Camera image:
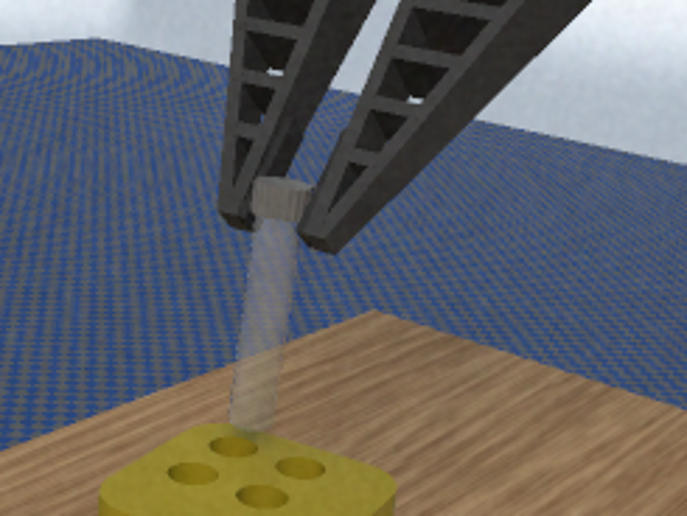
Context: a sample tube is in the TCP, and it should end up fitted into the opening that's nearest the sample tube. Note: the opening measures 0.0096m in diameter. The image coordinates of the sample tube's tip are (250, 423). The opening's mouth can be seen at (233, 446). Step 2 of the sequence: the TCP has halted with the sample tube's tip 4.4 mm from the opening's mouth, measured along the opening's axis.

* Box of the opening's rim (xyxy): [209, 436, 257, 457]
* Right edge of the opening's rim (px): (257, 448)
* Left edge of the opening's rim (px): (209, 444)
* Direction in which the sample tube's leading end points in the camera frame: [-0.14, 0.97, 0.22]
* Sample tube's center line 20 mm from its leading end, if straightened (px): (258, 328)
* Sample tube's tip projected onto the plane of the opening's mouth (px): (248, 444)

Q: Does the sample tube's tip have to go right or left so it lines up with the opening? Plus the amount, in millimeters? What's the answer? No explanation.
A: 2.9 mm left

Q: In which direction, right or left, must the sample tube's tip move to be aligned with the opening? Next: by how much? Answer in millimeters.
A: 2.9 mm left

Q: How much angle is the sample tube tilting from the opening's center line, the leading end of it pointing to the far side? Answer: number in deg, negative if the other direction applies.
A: -3

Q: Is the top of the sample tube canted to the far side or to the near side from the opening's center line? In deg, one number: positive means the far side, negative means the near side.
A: 3

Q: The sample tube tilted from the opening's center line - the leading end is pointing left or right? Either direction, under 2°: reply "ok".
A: Left

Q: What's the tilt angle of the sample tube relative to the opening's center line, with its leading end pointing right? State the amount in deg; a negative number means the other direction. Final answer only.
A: -3

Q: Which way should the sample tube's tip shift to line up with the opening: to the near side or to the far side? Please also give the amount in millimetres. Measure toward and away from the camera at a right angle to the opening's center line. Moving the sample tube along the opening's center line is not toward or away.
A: 1.7 mm to the near side
